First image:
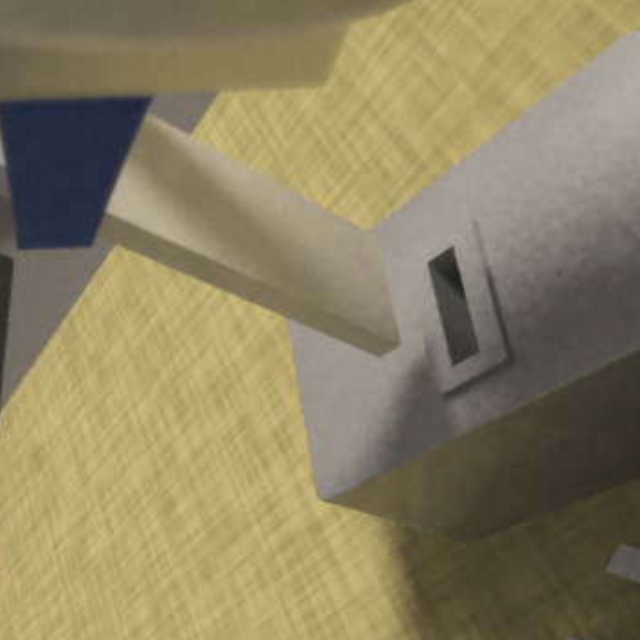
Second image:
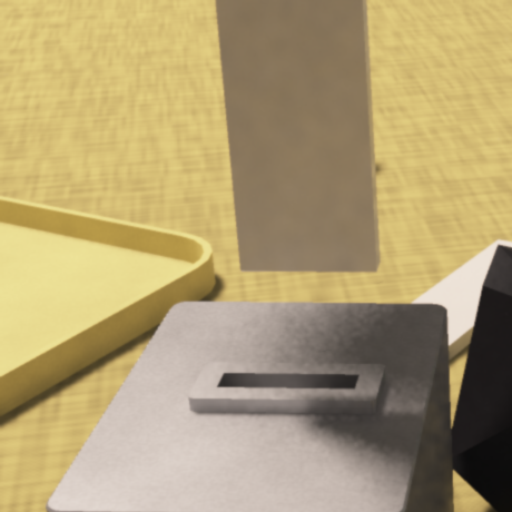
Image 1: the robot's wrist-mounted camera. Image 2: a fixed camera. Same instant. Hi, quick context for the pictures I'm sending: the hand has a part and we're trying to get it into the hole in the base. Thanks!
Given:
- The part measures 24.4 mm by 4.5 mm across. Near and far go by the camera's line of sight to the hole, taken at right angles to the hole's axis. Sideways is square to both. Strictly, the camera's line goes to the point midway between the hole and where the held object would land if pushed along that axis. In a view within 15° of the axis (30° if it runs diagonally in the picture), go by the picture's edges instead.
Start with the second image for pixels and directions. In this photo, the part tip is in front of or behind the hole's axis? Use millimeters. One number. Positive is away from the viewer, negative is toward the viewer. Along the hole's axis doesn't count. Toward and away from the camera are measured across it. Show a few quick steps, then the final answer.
The second image: tip at (310, 267), hole at (288, 380)
The first image: tip at (379, 296), hole at (452, 305)
Let g be the gap along the axis, d the offset away from the second image's camera, and s the offset to the right in the second image
s ≈ 5.6 mm
In the second image it looks 19.7 mm out along the axis: 0.89 g + 0.45 d - 0.01 s = 19.7
In the first image it looks 4.1 mm across the axis (down is positive): -0.93 d + 0.38 s = 4.1
Solving: g = 23.3 mm, d = -2.1 mm
Final answer: -2.1
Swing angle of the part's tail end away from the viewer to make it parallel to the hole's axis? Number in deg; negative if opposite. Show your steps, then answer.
If it were straight, the part would be seen about 67° from end-on
It's seen about 67° from end-on
Its tail end leans 67 - 67 = 0°
Final answer: 0
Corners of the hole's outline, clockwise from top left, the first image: (427, 262), (453, 245), (480, 351), (452, 367)
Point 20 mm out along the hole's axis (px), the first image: (389, 273)
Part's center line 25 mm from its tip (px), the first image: (286, 251)
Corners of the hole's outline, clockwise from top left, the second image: (223, 372), (359, 374), (354, 389), (216, 387)
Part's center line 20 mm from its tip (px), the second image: (303, 160)
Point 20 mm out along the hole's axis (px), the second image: (280, 281)
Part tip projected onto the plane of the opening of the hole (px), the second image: (319, 383)
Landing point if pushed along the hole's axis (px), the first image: (454, 332)
